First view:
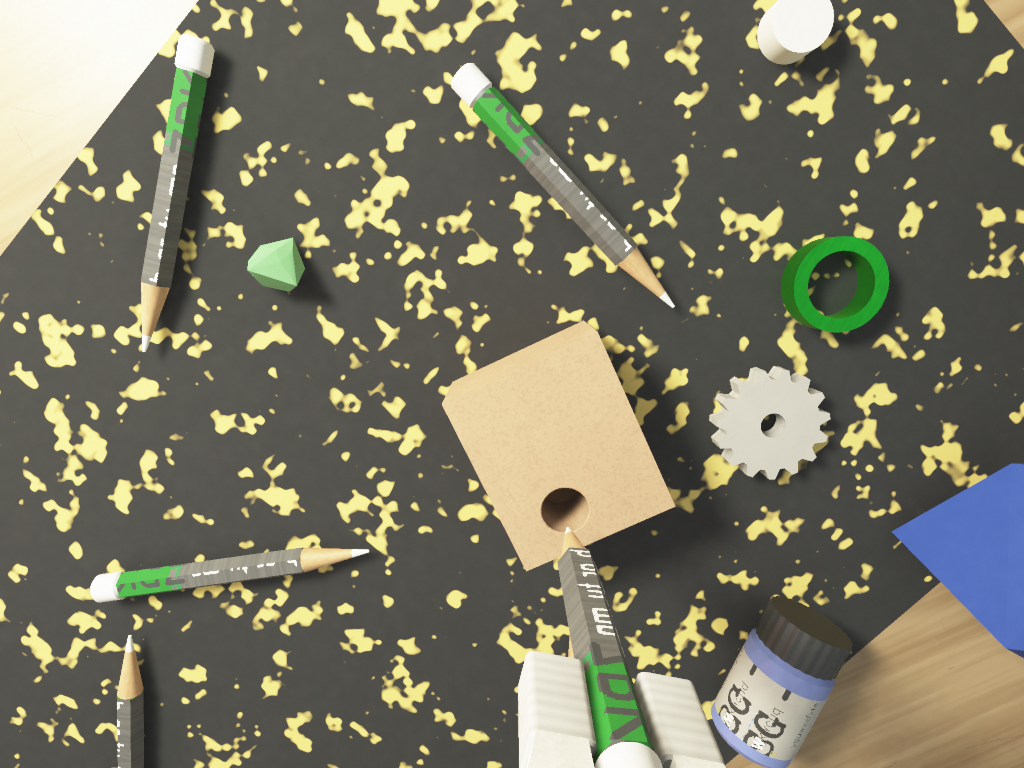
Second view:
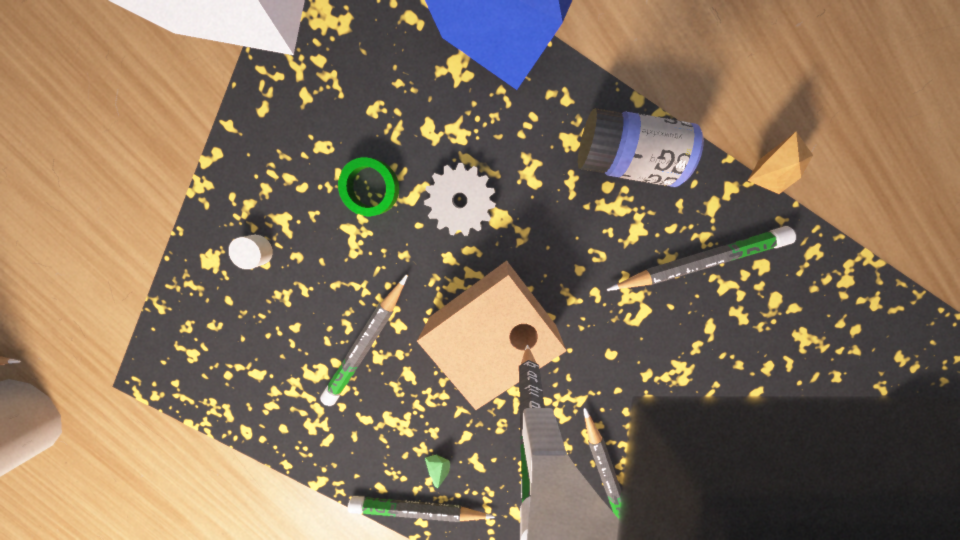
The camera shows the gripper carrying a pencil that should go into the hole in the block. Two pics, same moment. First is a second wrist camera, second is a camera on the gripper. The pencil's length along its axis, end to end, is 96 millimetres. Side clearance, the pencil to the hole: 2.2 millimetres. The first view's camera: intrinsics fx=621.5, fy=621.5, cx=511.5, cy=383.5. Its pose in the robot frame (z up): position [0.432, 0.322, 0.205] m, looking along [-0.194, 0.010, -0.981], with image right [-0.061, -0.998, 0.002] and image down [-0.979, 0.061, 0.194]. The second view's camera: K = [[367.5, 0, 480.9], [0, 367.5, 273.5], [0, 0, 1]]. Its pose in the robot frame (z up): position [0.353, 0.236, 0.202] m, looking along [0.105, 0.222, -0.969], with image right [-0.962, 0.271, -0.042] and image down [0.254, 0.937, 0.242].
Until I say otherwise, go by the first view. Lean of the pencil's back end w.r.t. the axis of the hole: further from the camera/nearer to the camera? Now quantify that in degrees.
nearer, 2°
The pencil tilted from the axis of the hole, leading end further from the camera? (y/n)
yes
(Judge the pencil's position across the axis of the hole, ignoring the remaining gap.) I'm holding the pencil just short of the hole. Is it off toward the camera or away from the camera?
It's off away from the camera.
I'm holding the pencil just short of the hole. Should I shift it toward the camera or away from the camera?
I should shift it toward the camera.
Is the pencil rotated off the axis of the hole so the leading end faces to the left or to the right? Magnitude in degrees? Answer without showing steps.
left, 1°
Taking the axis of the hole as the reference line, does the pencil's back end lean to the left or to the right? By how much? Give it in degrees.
right, 1°
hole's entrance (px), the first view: (565, 510)
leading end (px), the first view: (568, 528)
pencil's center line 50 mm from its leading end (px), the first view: (591, 625)
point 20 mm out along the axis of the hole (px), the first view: (571, 540)
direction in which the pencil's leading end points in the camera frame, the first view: [0.00, -0.15, 0.99]
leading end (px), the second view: (527, 346)
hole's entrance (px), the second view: (523, 336)
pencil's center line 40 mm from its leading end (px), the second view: (531, 394)
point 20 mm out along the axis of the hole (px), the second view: (527, 355)
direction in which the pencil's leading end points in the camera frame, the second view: [0.09, -0.25, 0.96]
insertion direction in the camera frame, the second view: [0.04, -0.24, 0.97]
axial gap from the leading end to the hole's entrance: 10 mm
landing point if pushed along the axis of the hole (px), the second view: (525, 336)
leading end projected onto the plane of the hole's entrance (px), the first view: (564, 513)
